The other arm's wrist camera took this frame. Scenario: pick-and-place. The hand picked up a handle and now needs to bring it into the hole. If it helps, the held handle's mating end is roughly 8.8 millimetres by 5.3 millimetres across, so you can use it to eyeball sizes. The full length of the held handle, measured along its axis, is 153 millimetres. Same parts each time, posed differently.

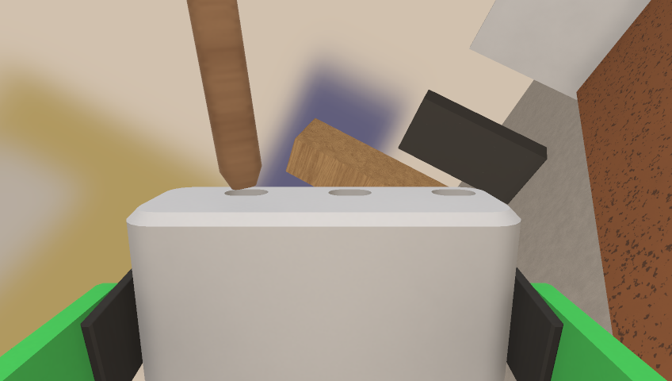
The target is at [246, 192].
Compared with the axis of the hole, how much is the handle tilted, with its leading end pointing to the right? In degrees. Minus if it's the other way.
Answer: +6

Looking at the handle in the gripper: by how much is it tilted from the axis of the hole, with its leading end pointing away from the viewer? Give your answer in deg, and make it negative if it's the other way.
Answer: +7

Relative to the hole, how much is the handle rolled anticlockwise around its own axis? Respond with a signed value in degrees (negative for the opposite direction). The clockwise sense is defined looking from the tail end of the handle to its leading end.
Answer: +21

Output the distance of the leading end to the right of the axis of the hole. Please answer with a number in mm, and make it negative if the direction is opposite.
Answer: -0.5

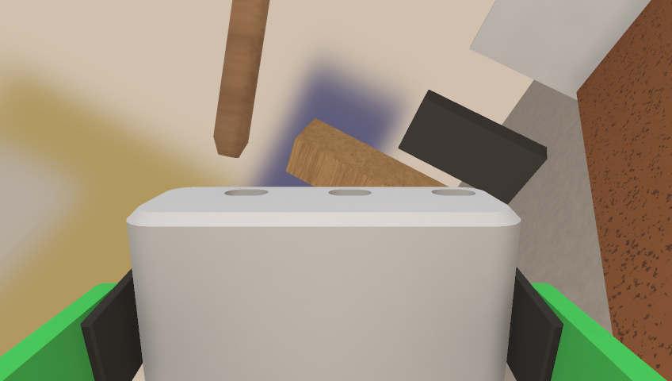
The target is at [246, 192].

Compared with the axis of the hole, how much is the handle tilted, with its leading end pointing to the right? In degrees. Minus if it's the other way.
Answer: -11

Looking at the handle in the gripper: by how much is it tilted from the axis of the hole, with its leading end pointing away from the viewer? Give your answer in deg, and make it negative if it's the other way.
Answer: -2

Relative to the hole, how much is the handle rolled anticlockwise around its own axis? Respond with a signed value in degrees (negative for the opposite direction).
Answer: -21

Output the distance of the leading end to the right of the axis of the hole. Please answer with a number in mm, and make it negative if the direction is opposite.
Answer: -3.8

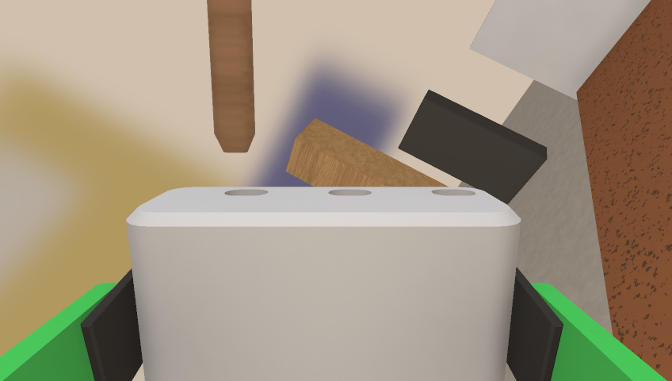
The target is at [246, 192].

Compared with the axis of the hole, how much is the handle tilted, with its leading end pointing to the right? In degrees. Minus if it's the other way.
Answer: -1

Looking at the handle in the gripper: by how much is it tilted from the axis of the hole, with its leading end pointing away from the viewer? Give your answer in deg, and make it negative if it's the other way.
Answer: +3

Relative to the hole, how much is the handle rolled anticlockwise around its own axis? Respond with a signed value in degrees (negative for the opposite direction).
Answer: +1

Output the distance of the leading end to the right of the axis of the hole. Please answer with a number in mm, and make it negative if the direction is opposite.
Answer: -2.0

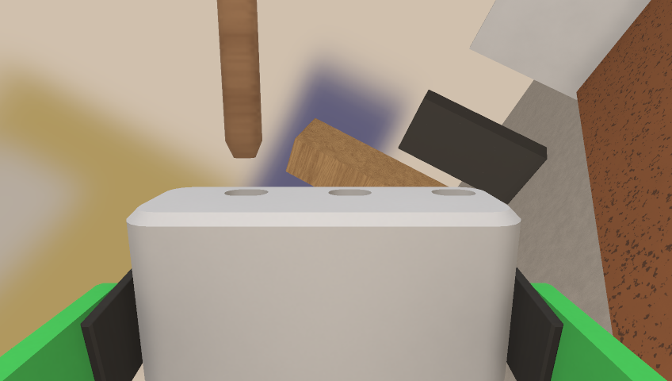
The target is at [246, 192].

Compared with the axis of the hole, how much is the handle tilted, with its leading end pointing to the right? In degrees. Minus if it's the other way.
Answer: 0

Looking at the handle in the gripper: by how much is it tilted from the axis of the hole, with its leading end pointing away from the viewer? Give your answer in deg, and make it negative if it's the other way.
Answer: 0

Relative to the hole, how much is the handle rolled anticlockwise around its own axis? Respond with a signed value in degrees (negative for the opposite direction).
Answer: 0

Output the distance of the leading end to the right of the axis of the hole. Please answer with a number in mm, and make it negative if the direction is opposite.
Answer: 0.0

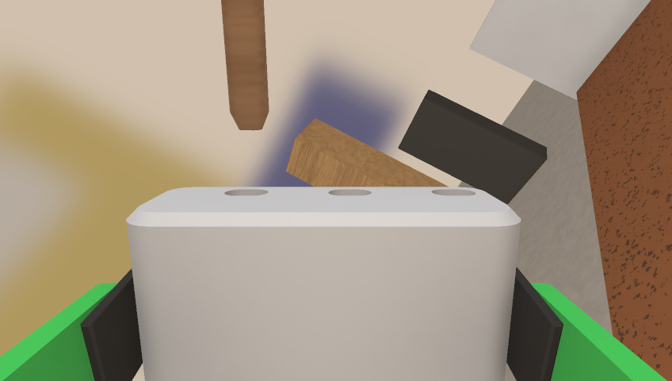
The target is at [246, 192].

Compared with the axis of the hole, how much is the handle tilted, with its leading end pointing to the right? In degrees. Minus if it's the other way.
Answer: +1

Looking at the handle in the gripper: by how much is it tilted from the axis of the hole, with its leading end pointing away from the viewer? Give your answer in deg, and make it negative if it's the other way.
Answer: +6

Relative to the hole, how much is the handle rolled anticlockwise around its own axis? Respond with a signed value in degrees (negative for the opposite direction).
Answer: 0

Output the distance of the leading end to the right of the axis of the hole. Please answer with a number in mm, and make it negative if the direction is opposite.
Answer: +1.7

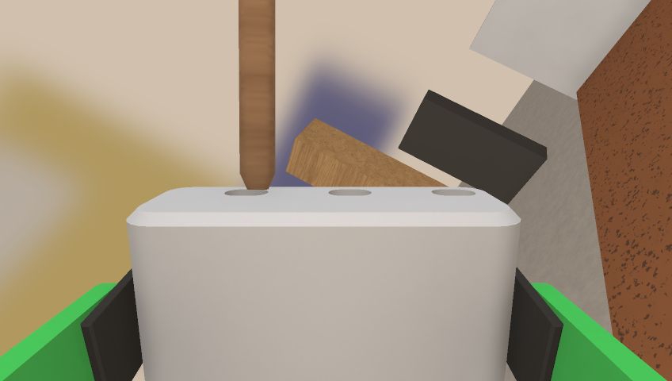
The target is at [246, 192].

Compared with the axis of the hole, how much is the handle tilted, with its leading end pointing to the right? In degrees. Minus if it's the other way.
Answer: -2

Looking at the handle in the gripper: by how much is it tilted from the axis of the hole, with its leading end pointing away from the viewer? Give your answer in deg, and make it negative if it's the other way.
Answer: -8

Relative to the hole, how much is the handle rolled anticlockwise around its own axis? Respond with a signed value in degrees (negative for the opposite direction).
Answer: +8

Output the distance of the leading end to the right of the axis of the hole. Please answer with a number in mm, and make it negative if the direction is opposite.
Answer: +2.8

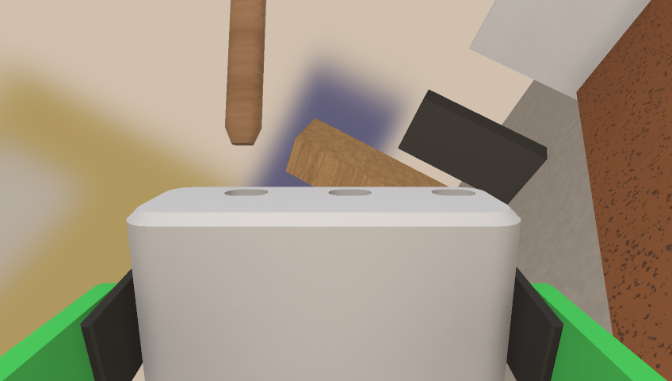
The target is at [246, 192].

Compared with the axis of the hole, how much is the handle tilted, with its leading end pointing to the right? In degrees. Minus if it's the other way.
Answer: -5

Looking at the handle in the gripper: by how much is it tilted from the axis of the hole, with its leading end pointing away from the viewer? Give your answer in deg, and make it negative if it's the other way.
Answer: -18

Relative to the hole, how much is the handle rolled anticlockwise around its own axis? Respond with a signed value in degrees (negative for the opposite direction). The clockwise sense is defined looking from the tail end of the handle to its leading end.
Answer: -4

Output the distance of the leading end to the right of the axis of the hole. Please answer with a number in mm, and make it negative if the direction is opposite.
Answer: -0.3

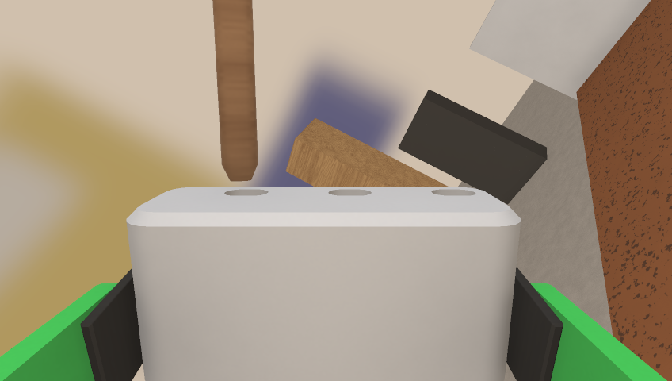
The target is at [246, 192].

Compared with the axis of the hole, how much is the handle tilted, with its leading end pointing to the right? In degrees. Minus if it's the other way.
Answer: 0

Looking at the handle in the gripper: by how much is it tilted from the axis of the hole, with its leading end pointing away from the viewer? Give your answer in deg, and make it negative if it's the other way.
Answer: 0

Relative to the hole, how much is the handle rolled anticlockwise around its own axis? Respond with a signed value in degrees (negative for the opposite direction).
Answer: +16

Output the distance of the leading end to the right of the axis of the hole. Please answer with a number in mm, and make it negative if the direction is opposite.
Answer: -1.2
